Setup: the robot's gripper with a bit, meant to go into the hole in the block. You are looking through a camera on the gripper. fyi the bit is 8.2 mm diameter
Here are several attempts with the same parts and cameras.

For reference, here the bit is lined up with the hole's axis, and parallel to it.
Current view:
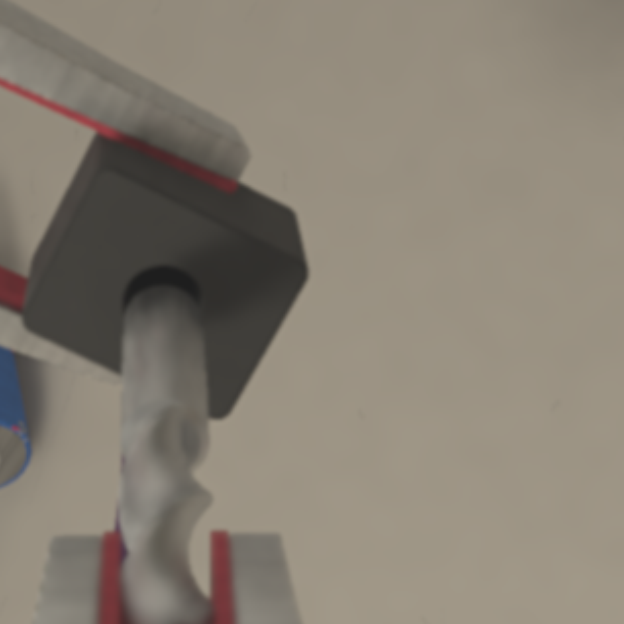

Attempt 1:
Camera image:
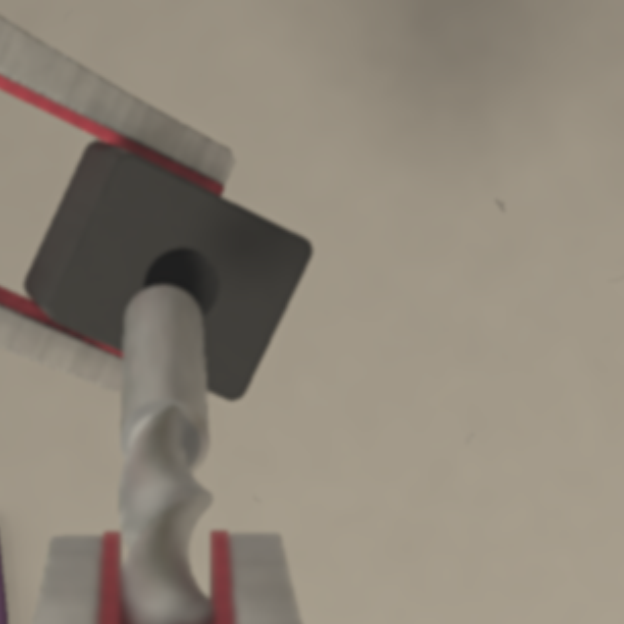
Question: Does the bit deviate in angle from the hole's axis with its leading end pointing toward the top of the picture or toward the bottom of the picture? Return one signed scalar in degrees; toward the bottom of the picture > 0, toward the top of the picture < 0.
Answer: -11

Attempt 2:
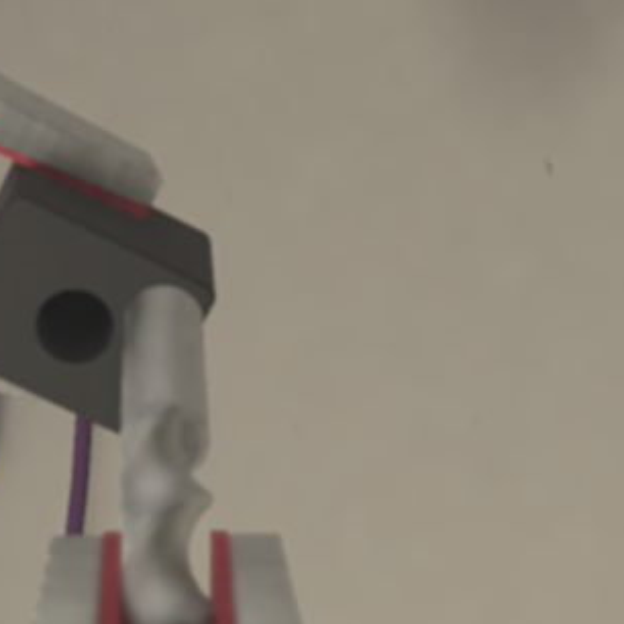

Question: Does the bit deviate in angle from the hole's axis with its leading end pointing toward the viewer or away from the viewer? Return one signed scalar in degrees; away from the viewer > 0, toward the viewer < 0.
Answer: 0

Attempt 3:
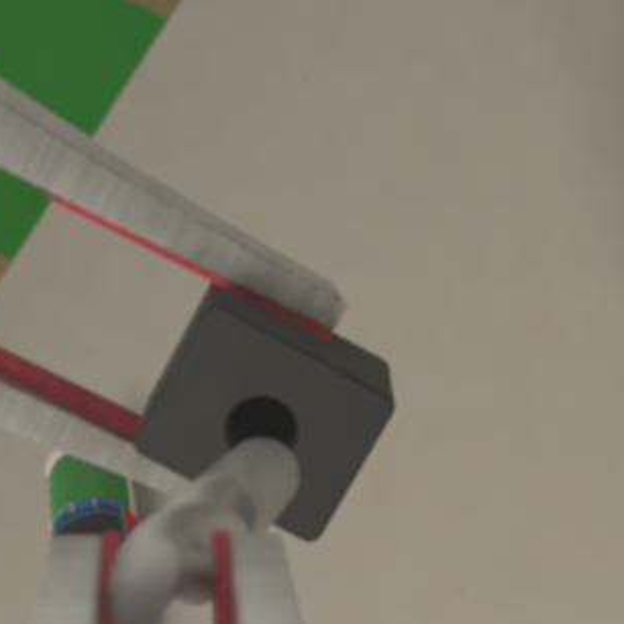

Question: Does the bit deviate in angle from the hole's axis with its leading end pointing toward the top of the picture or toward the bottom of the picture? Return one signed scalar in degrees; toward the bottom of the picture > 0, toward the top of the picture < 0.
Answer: 9
